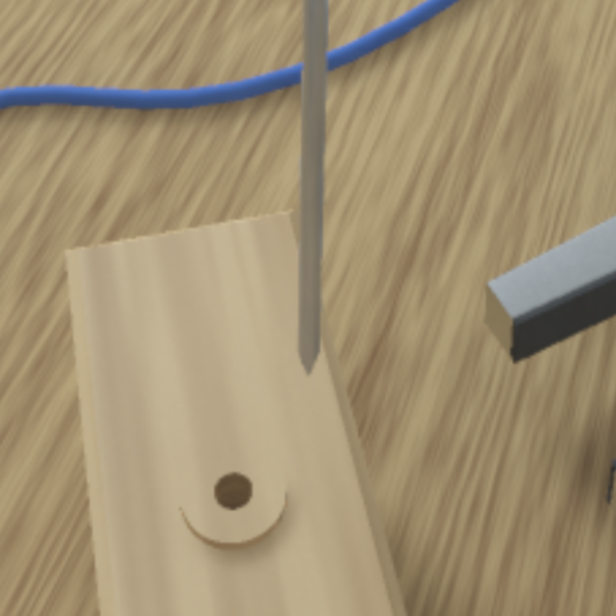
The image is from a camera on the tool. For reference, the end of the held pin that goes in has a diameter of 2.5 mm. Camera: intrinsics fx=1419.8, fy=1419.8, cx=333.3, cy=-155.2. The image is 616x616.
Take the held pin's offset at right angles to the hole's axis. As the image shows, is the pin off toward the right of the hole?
Yes
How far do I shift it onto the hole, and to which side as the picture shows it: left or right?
8.9 mm to the left
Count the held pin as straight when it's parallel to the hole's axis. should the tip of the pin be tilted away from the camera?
yes
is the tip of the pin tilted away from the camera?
no
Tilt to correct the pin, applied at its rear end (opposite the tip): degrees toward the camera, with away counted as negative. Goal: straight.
8.4°
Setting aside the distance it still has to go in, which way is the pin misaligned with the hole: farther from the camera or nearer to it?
Farther
